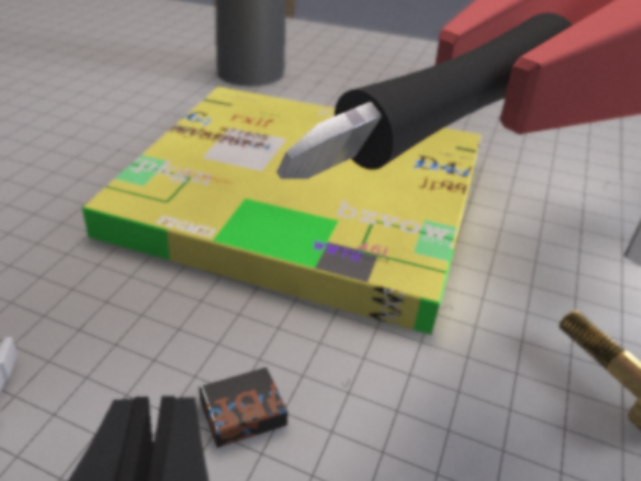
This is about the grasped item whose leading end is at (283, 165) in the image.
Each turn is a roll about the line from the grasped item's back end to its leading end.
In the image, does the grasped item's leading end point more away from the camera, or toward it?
Toward
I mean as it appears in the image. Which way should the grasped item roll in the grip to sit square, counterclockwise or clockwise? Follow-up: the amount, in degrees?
27° counterclockwise
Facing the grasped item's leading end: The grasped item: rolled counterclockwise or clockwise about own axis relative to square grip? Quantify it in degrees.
27° clockwise
